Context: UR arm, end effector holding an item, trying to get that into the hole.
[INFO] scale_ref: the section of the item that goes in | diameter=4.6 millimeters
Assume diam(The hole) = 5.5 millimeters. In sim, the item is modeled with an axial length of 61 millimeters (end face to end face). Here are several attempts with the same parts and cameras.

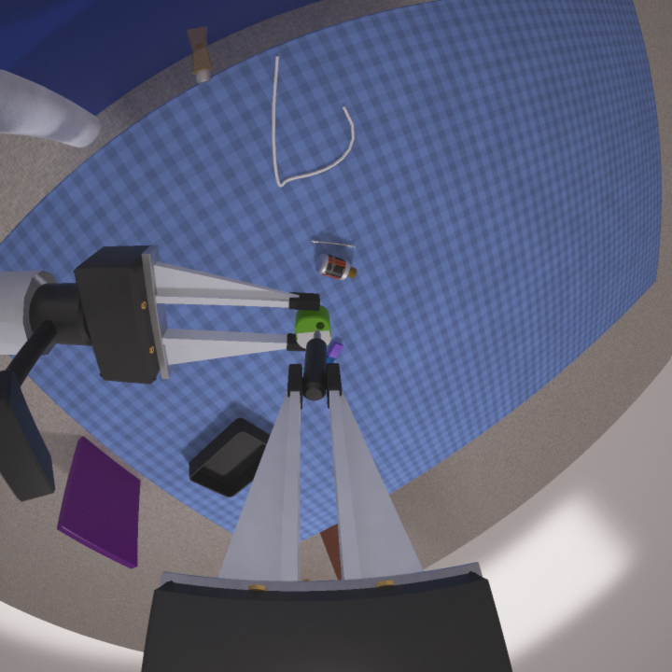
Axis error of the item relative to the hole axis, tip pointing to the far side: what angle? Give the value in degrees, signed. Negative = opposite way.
1
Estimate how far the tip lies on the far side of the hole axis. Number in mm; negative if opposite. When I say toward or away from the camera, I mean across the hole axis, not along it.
-1
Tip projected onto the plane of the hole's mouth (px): (317, 324)
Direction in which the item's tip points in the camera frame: [-0.01, -0.55, 0.84]
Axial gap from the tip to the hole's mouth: 5 mm

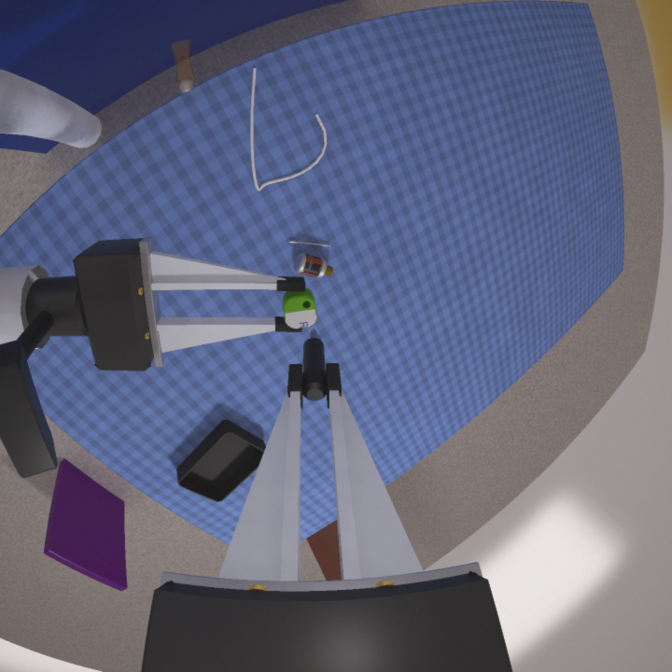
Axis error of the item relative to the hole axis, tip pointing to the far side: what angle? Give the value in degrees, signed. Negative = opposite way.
-2
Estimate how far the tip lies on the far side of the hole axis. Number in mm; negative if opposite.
3
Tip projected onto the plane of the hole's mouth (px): (309, 308)
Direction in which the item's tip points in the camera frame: [-0.06, -0.56, 0.83]
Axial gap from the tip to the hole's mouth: 29 mm

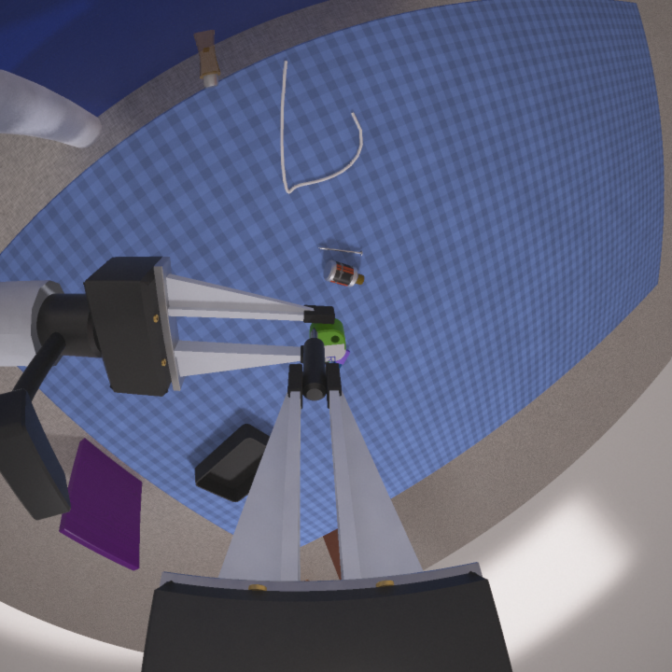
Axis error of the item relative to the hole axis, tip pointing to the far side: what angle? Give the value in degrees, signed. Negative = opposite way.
0
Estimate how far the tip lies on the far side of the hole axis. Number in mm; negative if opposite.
-9
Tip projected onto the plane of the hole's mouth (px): (314, 327)
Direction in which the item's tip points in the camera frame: [-0.05, -0.56, 0.83]
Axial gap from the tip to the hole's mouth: 0 mm

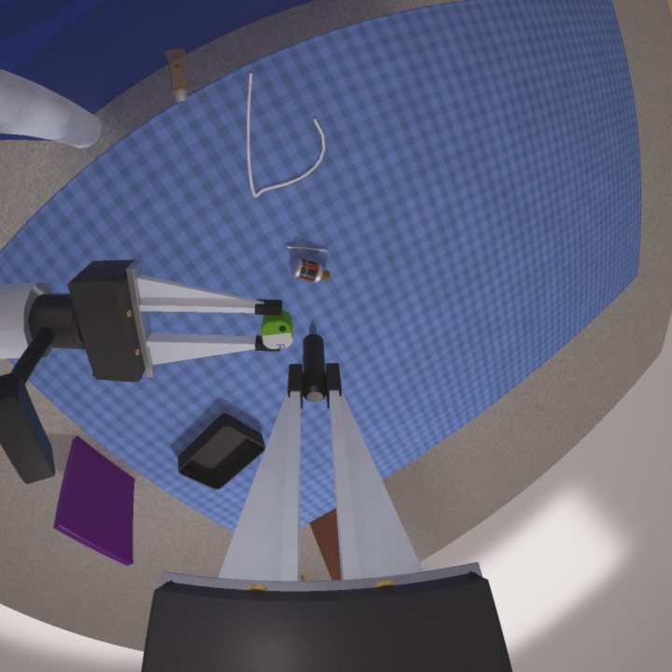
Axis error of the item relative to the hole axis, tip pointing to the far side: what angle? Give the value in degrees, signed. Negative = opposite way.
-6
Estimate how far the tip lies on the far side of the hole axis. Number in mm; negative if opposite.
-25
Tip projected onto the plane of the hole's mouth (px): (311, 297)
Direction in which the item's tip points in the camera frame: [-0.06, -0.65, 0.75]
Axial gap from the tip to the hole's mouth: 30 mm

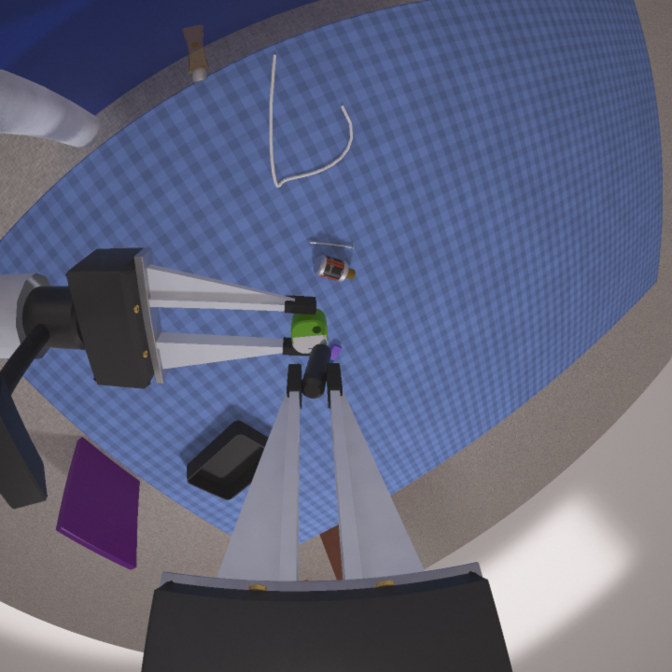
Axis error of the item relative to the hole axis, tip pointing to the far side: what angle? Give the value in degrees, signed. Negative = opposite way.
10
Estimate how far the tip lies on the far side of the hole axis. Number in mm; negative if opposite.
7
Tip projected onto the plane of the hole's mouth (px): (324, 338)
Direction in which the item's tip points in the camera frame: [0.08, -0.41, 0.91]
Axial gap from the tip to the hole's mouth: 1 mm

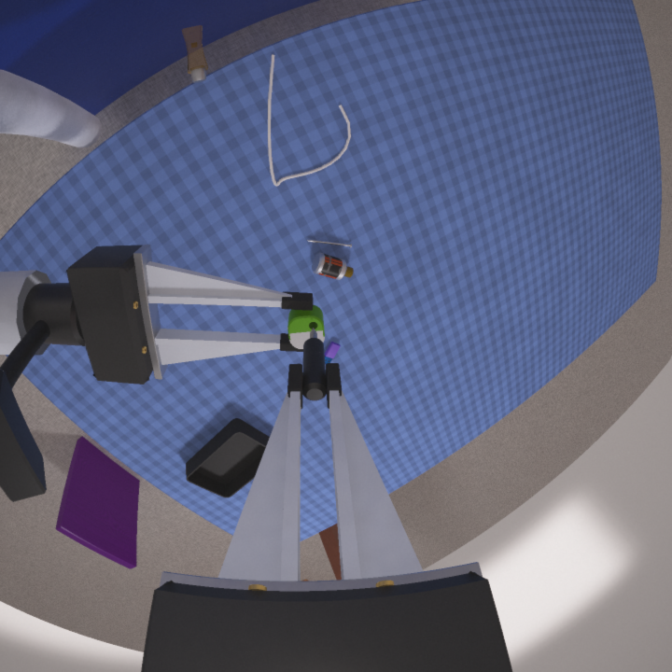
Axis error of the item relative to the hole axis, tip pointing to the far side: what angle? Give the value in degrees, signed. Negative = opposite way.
0
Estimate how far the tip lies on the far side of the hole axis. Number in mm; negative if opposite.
0
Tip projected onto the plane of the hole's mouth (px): (313, 325)
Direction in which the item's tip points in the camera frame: [-0.06, -0.56, 0.83]
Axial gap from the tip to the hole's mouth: 3 mm

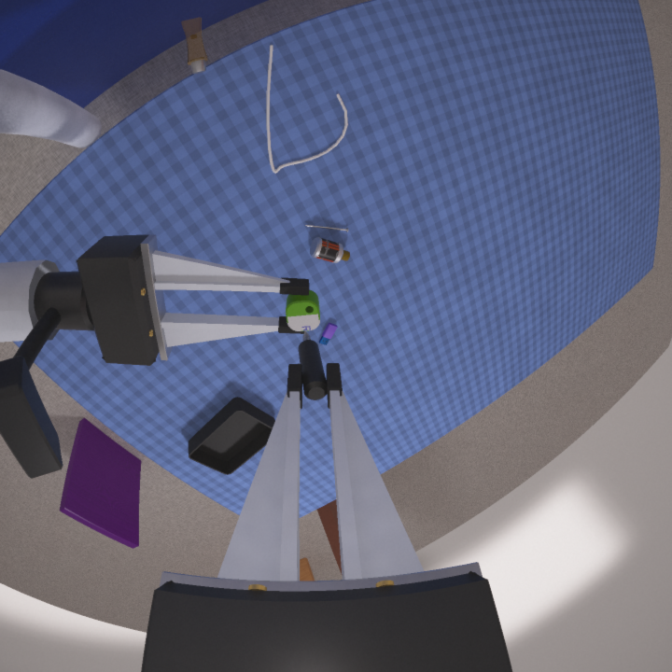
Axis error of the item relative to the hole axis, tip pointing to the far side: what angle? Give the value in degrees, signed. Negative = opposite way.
6
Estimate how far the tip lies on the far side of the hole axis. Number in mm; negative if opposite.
2
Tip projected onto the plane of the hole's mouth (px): (305, 312)
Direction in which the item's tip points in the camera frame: [-0.15, -0.51, 0.85]
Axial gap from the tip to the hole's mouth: 23 mm
